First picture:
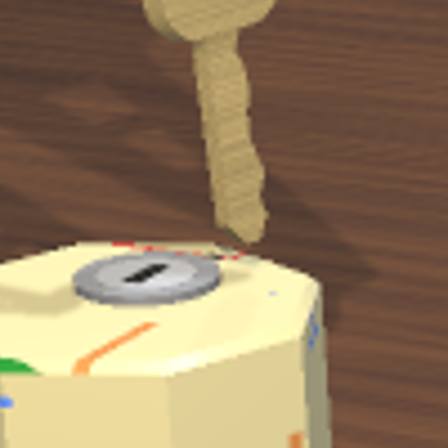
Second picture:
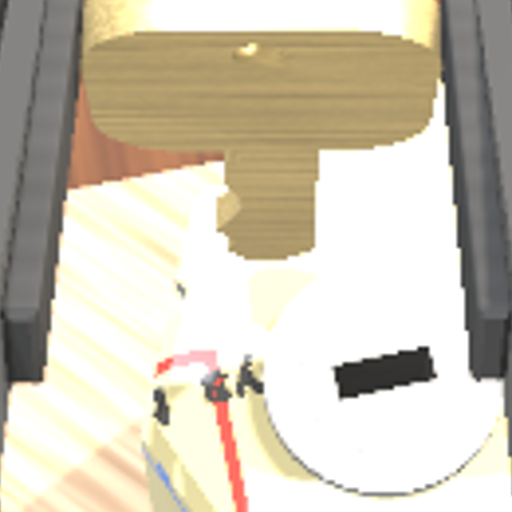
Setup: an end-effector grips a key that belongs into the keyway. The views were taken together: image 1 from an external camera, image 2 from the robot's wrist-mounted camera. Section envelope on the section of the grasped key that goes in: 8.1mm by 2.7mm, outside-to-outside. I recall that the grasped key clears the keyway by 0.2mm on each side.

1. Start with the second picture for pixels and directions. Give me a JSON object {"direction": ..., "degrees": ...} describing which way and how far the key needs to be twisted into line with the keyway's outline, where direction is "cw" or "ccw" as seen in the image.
{"direction": "ccw", "degrees": 12}

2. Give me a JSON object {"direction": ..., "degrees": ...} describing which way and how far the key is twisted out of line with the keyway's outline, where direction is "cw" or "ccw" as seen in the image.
{"direction": "cw", "degrees": 12}

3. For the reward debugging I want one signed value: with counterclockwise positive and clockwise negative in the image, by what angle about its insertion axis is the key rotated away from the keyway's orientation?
-12°

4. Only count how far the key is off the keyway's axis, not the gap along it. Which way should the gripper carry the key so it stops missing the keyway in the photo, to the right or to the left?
It should carry it to the right.

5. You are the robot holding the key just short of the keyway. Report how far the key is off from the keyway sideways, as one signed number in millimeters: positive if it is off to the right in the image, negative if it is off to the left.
-11 mm

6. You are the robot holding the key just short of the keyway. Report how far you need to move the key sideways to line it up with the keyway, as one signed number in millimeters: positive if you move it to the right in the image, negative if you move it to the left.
+11 mm

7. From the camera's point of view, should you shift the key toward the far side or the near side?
The near side

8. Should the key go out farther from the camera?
No

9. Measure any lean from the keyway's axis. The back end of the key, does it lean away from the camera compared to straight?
No

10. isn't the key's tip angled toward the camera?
no

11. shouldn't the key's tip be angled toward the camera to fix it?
yes
